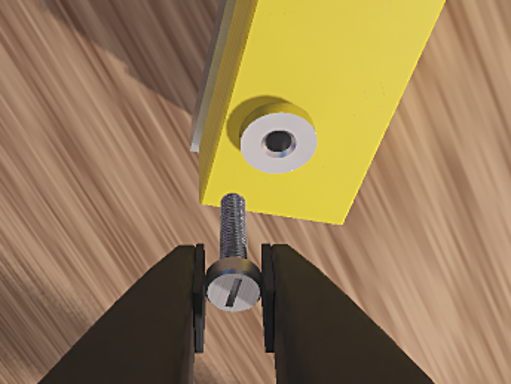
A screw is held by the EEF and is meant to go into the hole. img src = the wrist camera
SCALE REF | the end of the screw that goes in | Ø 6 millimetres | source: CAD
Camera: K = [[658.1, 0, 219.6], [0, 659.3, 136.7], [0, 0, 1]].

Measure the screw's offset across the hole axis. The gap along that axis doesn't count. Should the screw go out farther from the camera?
Yes
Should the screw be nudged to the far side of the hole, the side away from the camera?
Yes
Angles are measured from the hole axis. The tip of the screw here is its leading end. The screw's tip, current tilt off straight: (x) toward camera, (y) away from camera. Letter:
y
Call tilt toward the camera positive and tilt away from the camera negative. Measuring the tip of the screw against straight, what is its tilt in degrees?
-6°
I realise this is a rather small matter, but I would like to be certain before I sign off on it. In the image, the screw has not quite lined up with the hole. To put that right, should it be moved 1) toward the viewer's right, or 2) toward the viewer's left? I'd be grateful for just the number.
1
